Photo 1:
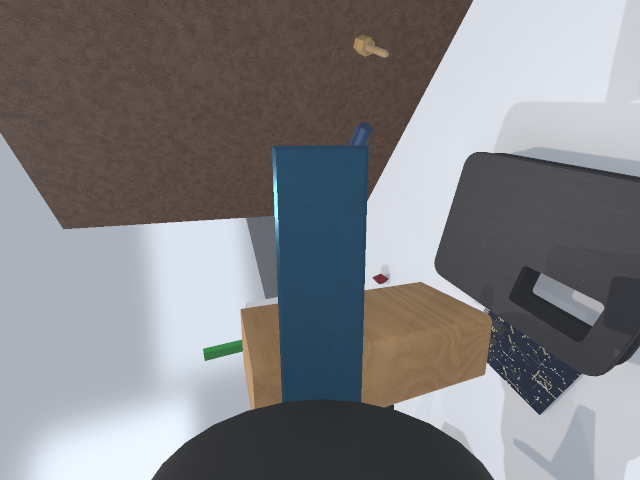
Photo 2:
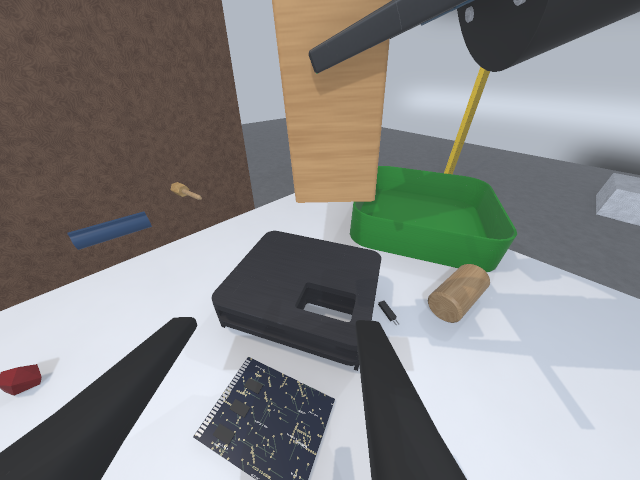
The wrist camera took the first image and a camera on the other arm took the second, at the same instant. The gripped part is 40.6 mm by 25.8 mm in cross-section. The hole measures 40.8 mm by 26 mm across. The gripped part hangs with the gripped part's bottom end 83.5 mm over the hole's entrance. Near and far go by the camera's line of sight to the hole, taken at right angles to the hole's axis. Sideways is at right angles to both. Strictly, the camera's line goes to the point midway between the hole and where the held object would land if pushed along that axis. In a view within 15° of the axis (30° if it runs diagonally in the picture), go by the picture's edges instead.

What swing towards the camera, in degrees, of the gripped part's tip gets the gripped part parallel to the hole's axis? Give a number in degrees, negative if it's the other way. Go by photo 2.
-0.6

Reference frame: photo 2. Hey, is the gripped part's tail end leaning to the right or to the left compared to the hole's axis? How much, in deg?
left, 4.2°

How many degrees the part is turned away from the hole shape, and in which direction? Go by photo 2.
14.5° counterclockwise

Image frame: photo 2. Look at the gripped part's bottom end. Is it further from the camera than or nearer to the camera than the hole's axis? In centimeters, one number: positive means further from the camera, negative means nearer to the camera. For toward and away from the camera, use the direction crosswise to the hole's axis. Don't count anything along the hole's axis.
0.7

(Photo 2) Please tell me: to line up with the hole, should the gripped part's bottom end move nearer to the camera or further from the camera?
nearer
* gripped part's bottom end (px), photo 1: (447, 323)
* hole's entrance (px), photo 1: (550, 301)
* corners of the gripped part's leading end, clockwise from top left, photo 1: (418, 280), (492, 316), (484, 378), (414, 327)
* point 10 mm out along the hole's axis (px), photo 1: (539, 305)
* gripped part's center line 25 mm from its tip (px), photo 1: (399, 333)
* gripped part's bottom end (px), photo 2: (334, 191)
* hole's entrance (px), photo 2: (326, 300)
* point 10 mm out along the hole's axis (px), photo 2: (327, 291)
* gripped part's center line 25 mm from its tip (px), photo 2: (334, 143)
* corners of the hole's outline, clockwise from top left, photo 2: (306, 281), (357, 294), (350, 322), (293, 307)
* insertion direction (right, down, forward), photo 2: [-0.02, 0.80, 0.59]
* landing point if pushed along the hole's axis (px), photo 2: (328, 293)
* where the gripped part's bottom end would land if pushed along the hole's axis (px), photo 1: (554, 290)

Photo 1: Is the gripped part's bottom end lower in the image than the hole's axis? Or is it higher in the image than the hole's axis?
higher
